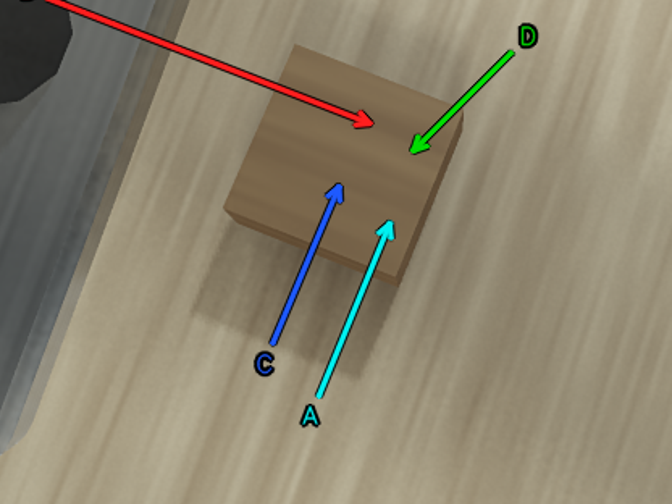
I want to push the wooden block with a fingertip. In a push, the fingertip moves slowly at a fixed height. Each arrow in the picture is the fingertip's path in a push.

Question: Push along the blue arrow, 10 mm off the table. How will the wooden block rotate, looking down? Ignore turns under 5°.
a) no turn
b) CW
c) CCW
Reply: a
